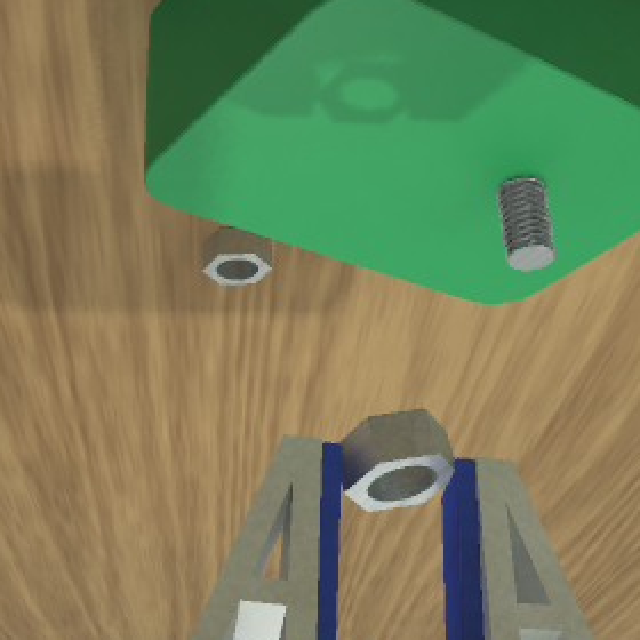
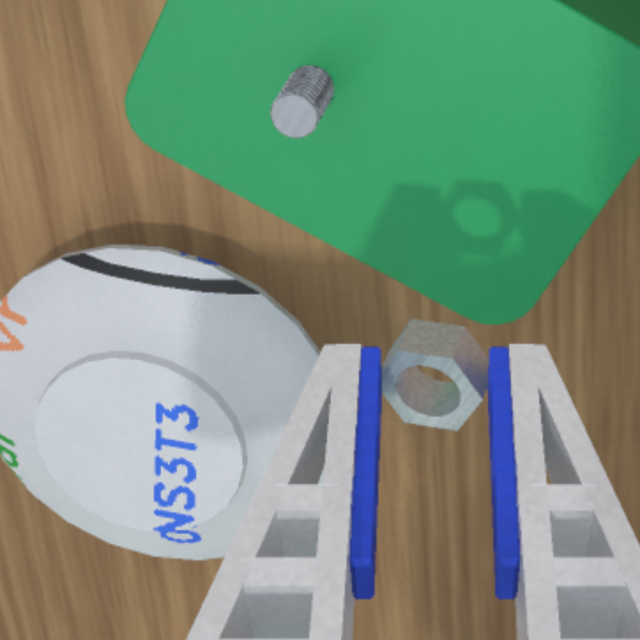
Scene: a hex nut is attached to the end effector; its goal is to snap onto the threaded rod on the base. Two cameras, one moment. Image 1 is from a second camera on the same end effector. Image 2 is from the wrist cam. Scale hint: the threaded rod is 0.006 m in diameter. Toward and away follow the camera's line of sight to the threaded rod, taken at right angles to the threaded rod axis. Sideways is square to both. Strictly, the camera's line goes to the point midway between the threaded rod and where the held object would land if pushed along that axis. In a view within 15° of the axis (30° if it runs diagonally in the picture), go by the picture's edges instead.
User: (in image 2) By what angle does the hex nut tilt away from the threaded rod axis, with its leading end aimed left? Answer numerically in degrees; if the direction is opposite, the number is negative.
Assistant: -5
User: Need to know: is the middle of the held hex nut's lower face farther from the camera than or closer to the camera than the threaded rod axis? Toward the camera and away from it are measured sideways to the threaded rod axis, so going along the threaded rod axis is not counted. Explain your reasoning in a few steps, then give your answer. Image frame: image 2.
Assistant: Image 2: leading end at (441, 356), threaded rod at (293, 116)
Image 1: leading end at (389, 437), threaded rod at (531, 259)
Let g be the gap along the axis, d the offset away from image 2's camera, and s the offset to the right in image 2
s ≈ 24.6 mm
In image 2 it looks 13.4 mm out along the axis: 0.46 g + 0.88 d - 0.16 s = 13.4
In image 1 it looks 14.7 mm out along the axis: 0.88 g - 0.37 d - 0.31 s = 14.7
Solving: g = 27.6 mm, d = 5.3 mm
Answer: farther
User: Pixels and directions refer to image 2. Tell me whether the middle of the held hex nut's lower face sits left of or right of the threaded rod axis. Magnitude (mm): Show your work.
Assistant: Leading end at (441, 356), threaded rod at (293, 116)
Gap along the axis ≈ 27.6 mm
Pushed straight on, it lands at (470, 228)
Its miss has a component of 205.1 px right
Scale that way ≈ 8.32 px/mm
Offset = 205.1 / 8.32 = 24.7 mm
Answer: 24.7 mm right
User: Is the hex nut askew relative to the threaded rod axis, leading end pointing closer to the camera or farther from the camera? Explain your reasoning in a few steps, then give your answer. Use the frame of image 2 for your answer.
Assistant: Leading end at (441, 356)
10 mm back along its center line: (413, 426)
If it were straight, that would be at (428, 416)
The difference has a component of 15.7 px farther from the camera
At about 8.52 px/mm, that's 15.7 / 8.52 = 1.8 mm
Its back end leans asin(1.8 / 10) = 10° that way, so its leading end points closer to the camera
Answer: closer
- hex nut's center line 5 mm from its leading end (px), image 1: (402, 482)
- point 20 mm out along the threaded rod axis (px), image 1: (553, 417)
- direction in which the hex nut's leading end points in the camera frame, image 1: [-0.24, -0.79, 0.57]
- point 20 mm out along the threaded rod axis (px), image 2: (249, 191)
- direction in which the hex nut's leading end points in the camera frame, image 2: [0.27, -0.55, 0.79]
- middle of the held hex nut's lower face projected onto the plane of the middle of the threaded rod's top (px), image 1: (369, 190)
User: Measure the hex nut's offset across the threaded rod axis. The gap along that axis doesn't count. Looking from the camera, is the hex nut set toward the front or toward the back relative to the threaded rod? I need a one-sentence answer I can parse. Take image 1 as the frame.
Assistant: It is set toward the front.
